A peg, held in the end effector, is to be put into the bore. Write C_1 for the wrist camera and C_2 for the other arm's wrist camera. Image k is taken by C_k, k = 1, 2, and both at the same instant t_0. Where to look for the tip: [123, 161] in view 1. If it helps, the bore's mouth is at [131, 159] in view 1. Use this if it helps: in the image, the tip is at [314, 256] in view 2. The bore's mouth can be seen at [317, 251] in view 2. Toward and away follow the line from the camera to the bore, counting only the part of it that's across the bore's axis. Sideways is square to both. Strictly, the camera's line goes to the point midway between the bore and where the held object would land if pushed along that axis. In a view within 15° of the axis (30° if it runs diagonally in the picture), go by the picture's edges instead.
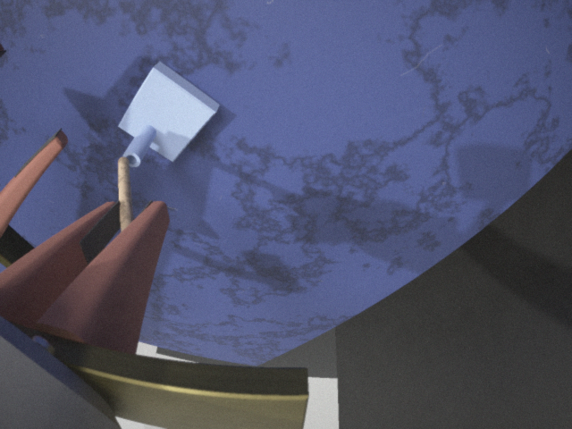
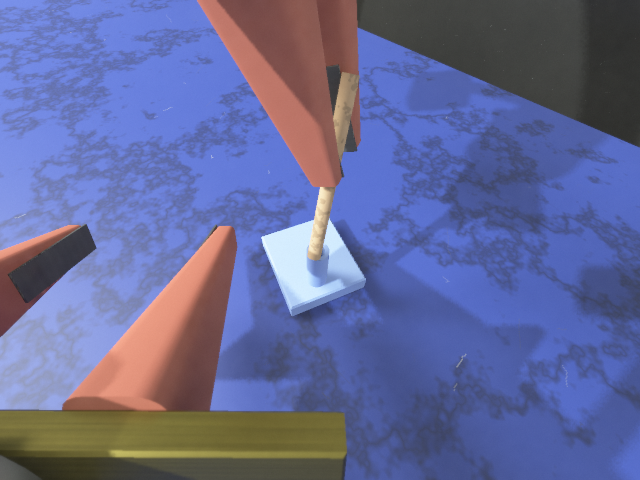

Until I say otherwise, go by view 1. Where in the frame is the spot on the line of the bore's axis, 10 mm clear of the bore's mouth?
[123, 172]
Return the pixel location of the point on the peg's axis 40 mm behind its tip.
[126, 214]
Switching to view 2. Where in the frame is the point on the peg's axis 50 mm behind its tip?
[338, 135]
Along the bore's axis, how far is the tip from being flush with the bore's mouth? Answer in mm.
1.5 mm
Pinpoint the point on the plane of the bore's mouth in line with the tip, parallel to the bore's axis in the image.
[313, 258]
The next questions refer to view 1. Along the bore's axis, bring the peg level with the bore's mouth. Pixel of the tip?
[124, 159]
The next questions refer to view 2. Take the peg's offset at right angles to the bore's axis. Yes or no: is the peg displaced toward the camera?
Yes
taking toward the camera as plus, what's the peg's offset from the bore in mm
+3.8 mm
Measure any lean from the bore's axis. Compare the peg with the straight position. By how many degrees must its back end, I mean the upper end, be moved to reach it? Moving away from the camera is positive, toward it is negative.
-25.8°
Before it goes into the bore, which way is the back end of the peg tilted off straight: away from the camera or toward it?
The back end is tilted 25.8° away from the camera.
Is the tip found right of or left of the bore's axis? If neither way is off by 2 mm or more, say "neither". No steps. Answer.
neither
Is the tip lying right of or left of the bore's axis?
left
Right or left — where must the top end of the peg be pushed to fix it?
It must be pushed to the left.
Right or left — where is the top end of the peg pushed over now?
It is pushed over to the right.
